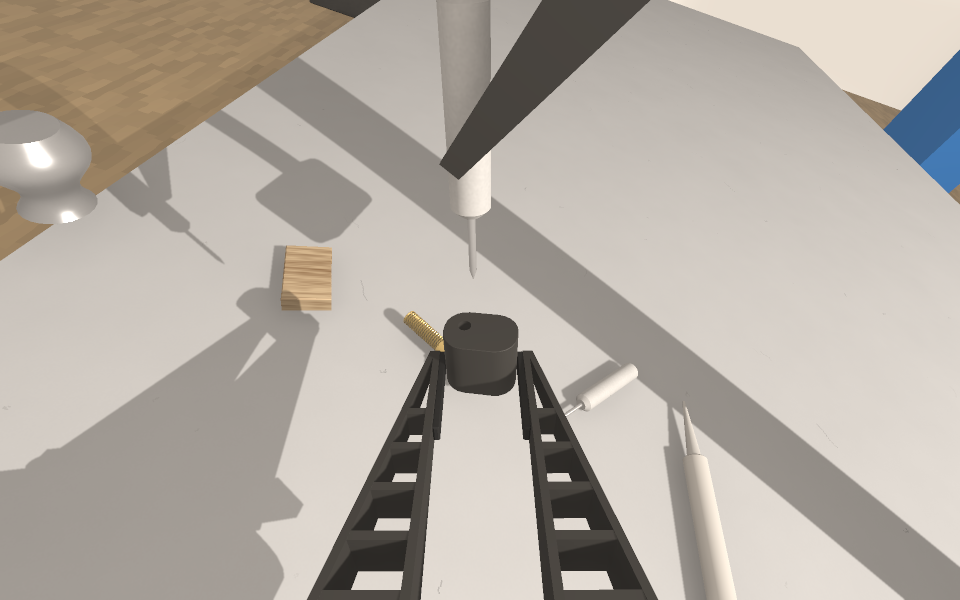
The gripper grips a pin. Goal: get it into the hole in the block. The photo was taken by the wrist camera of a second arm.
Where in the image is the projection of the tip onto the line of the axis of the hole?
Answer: (462, 282)
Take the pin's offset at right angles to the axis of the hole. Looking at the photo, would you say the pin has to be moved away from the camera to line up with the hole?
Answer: No
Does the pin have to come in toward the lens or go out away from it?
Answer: in
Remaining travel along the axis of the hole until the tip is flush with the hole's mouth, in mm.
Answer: 15.8 mm
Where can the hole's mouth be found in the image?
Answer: (464, 325)
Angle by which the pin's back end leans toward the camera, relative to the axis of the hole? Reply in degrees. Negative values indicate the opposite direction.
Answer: 0.0
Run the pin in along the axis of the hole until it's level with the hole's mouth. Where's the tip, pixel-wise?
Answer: (474, 321)
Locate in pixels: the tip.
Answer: (473, 278)
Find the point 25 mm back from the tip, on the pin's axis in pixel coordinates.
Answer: (470, 193)
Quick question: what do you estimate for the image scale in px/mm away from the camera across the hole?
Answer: 2.5
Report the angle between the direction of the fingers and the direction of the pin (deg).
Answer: 38.1°
